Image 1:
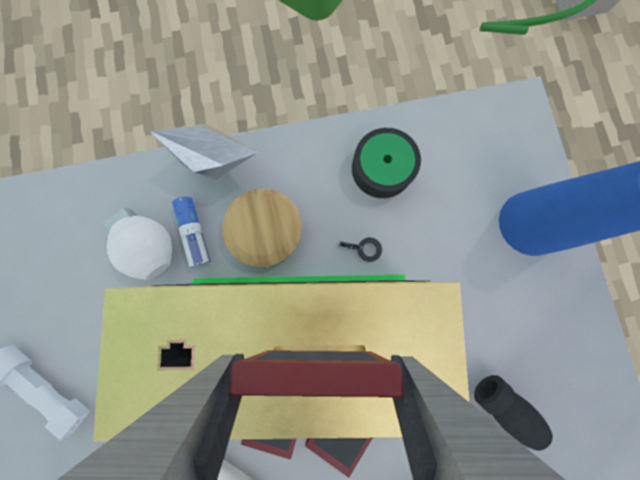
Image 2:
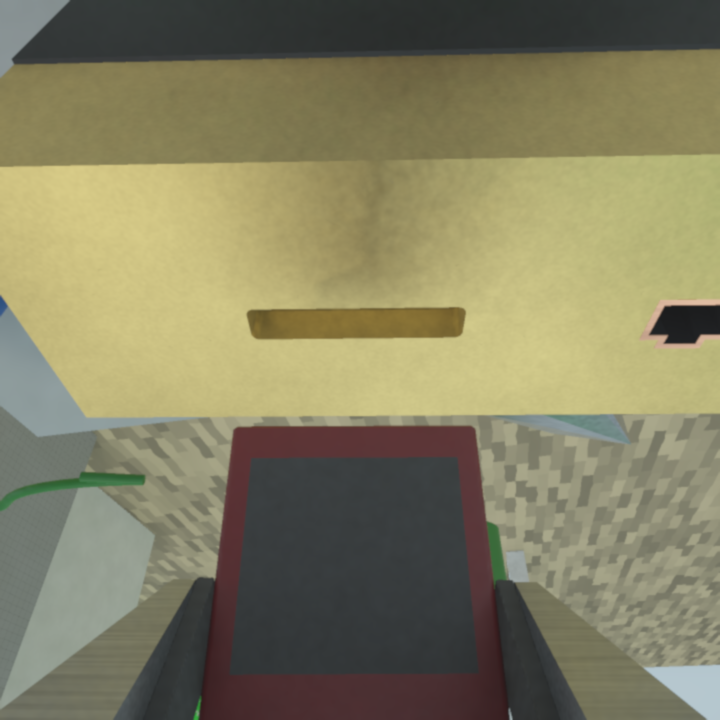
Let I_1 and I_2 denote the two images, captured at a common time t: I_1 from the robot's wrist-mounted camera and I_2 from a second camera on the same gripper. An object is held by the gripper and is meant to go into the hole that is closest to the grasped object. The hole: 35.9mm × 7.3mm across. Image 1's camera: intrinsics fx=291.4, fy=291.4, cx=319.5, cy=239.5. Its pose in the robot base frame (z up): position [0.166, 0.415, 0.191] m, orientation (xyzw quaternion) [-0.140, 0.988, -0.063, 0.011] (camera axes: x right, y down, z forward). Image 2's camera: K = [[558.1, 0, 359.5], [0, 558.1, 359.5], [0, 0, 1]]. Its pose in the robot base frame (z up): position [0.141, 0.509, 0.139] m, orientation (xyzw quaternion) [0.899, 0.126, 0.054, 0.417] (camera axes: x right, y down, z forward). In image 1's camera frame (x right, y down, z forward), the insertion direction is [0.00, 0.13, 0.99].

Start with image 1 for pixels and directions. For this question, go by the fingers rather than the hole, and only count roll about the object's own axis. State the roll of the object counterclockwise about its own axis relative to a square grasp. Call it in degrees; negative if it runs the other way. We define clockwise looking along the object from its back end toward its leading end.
0

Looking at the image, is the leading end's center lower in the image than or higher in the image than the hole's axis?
Higher

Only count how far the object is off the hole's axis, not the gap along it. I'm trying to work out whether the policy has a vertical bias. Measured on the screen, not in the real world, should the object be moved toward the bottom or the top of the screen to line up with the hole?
Bottom
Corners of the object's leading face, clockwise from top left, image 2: [236, 426], [472, 425], [466, 439], [242, 440]
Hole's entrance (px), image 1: [319, 355]

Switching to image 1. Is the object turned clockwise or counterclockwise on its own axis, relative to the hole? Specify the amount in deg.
Clockwise, 1°
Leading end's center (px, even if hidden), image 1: [319, 360]
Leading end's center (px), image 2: [354, 433]
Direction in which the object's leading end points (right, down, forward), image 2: [0.00, -0.86, 0.51]
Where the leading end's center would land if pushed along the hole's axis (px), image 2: [356, 336]
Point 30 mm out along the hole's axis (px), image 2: [353, 487]
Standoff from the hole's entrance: 19 mm
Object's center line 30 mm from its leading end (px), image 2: [354, 662]
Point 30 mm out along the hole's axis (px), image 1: [318, 383]
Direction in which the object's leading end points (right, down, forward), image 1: [0.02, 0.29, 0.96]

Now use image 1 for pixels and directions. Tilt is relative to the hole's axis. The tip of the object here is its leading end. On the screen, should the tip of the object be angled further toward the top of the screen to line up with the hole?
Yes

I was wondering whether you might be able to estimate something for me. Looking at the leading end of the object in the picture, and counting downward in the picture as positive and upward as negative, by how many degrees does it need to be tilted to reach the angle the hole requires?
-10°
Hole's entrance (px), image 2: [356, 323]
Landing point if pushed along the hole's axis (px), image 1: [319, 346]

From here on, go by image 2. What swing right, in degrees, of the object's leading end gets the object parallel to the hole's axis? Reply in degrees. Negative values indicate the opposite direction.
1
